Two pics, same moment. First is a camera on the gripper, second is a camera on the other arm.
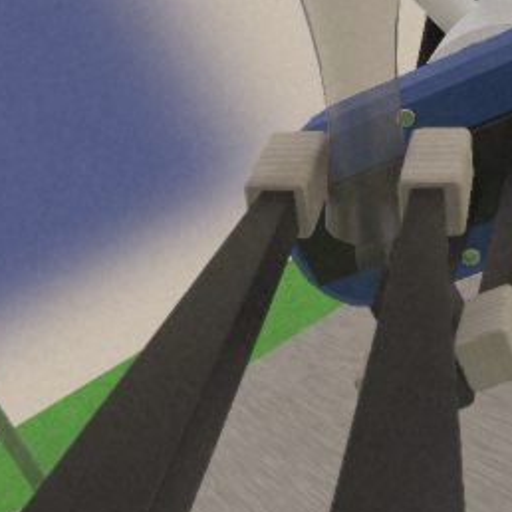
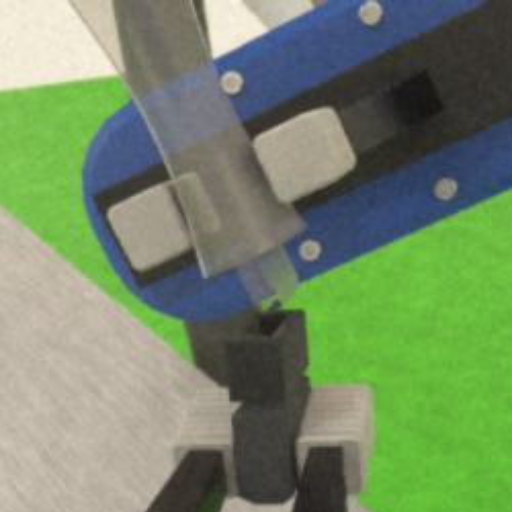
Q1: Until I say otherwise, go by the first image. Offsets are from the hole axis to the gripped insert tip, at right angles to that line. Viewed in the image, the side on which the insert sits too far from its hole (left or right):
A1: Left

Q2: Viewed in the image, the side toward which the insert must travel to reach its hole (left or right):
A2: Right

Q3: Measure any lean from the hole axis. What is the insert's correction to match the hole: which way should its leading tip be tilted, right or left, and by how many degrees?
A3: Right, 20 degrees

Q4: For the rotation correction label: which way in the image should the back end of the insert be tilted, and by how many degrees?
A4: Left, 20°

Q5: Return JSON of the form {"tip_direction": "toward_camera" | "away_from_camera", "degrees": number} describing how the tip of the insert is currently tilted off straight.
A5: {"tip_direction": "away_from_camera", "degrees": 9}
